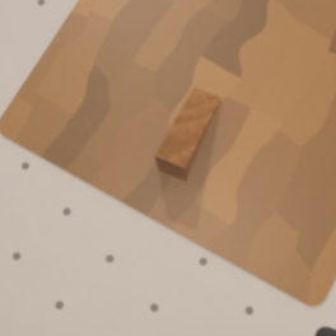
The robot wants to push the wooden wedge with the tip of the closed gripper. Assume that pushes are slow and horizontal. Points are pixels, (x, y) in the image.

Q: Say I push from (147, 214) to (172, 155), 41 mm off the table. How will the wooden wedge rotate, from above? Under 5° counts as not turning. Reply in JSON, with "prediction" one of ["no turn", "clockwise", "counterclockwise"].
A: {"prediction": "no turn"}
